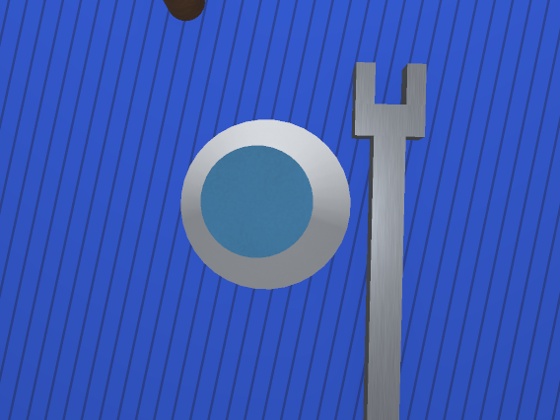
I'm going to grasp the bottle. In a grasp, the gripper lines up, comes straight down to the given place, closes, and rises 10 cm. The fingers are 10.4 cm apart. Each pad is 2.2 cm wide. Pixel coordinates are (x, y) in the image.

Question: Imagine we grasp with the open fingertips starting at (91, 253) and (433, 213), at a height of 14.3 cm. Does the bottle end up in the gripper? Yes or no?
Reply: Yes
